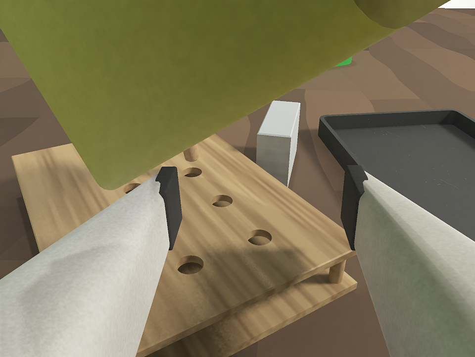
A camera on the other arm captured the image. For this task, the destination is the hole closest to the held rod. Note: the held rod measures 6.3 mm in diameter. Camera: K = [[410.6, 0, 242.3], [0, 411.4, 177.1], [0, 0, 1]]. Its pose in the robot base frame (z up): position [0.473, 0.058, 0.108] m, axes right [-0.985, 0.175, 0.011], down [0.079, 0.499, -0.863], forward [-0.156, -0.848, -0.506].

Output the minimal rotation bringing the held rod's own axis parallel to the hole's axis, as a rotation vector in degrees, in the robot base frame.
[5, -9, 0]

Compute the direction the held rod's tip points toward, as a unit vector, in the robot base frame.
[-0.16, -0.09, -0.98]

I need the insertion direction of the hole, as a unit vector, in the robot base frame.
[0.00, 0.00, -1.00]

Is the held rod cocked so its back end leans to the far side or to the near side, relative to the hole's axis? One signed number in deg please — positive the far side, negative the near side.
-5.7

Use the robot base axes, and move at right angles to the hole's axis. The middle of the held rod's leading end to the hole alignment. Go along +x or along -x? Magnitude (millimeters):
0.6 mm +x

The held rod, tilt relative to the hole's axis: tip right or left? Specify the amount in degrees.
8.9° right

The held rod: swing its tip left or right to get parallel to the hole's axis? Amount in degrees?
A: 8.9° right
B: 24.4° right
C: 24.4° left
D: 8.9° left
D
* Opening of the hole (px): (192, 172)
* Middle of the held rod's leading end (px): (192, 158)
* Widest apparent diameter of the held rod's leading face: 11 px
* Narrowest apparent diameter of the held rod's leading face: 6 px
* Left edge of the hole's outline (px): (182, 172)
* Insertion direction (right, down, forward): [-0.01, 0.86, 0.51]
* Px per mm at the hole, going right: 2.3
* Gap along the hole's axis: 6.9 mm
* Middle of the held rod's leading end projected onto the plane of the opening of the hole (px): (193, 172)
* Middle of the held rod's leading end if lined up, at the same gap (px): (191, 158)
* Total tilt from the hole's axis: 10.6°
